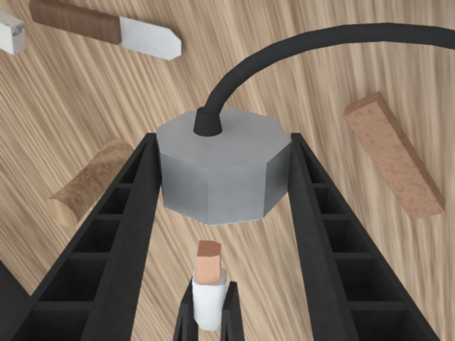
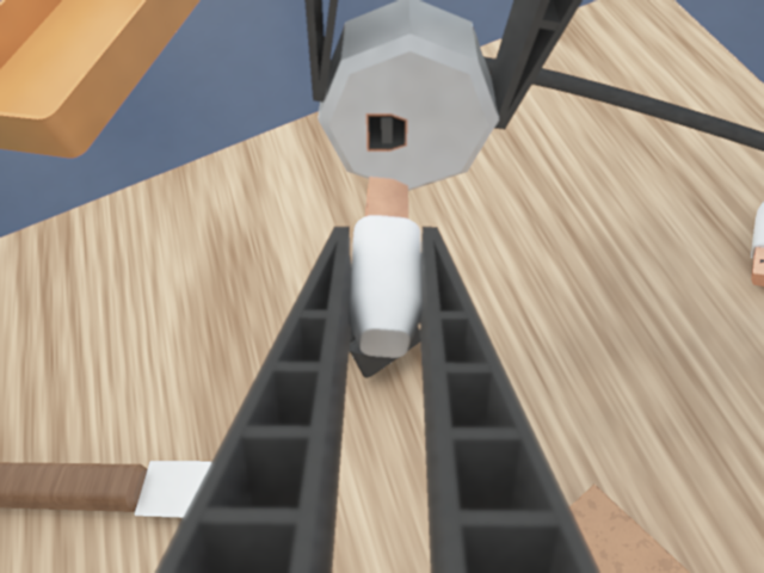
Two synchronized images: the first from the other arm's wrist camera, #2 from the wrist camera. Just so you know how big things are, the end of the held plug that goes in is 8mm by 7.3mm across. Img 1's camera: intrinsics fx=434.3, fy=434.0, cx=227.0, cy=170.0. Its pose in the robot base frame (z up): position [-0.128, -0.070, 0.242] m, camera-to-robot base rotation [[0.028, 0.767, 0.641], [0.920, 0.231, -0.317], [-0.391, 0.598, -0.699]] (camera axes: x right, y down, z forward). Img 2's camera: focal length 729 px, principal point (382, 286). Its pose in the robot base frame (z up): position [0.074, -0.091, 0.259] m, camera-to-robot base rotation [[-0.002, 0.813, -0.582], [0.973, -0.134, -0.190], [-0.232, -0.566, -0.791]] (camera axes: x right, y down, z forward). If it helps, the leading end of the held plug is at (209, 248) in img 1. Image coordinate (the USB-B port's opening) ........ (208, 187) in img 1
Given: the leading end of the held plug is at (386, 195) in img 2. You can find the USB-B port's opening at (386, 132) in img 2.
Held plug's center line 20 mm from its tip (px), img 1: (209, 292)
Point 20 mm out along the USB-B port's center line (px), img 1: (209, 238)
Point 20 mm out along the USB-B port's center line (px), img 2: (385, 191)
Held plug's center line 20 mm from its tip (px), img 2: (385, 269)
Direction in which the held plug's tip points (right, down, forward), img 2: [0.01, -0.71, 0.70]
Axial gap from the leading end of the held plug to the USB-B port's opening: 22.7 mm
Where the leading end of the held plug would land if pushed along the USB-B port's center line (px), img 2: (387, 127)
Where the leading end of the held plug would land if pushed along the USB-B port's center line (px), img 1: (208, 189)

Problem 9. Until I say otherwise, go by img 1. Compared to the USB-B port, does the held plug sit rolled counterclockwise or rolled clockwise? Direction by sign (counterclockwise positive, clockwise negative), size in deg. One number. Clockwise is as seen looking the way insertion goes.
-6

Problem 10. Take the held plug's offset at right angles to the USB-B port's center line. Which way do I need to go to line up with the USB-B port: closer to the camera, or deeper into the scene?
Deeper into the scene.

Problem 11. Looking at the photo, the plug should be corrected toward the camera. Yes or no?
No

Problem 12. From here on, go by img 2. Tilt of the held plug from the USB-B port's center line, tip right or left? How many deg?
0 degrees
